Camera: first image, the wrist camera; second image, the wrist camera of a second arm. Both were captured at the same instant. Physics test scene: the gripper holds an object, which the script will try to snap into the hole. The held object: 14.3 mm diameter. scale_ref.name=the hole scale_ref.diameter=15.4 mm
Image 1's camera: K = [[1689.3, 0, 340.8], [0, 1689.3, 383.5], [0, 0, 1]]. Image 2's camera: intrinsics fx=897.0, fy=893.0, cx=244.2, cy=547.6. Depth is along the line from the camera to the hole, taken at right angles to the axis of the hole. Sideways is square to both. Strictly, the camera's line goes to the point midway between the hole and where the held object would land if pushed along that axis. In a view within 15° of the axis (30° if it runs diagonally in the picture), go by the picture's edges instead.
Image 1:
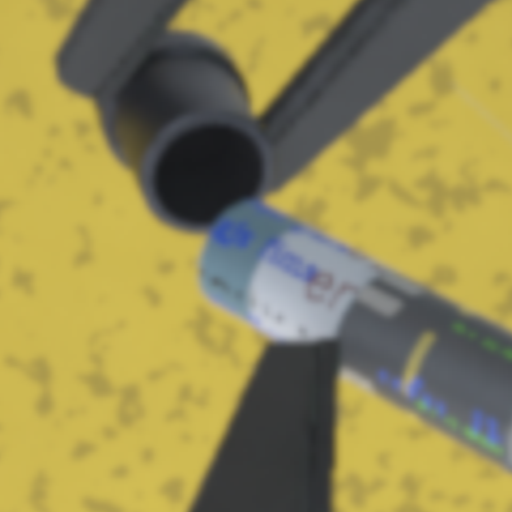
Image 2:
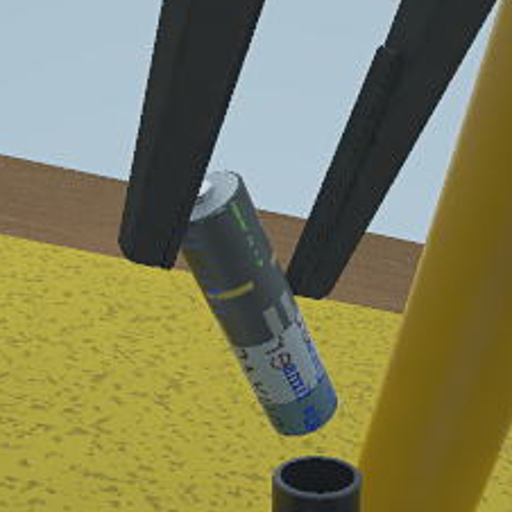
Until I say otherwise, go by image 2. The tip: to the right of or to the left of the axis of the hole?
left
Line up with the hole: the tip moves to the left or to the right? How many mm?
3.1 mm right
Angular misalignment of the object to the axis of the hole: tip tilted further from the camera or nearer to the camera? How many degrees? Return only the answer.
19° further
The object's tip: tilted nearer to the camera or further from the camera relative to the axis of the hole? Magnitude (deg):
19° further
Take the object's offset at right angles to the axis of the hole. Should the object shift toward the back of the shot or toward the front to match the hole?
Toward the front
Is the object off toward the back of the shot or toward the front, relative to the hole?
Toward the back
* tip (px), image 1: (237, 251)
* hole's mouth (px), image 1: (209, 175)
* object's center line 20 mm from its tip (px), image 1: (350, 313)
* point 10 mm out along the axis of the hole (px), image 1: (228, 212)
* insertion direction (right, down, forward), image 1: [-0.31, -0.57, 0.77]
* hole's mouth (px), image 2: (317, 475)
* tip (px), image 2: (304, 411)
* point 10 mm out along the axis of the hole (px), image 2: (319, 431)
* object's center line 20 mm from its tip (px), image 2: (268, 336)
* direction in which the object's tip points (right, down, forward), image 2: [0.38, 0.59, 0.72]
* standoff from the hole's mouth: 12.8 mm
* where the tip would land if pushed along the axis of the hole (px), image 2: (302, 467)
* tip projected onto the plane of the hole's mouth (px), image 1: (212, 203)
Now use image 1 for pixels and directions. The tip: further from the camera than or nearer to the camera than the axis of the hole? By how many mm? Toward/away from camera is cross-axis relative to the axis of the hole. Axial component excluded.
4.1 mm further
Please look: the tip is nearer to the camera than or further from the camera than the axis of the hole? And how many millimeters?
4.1 mm further
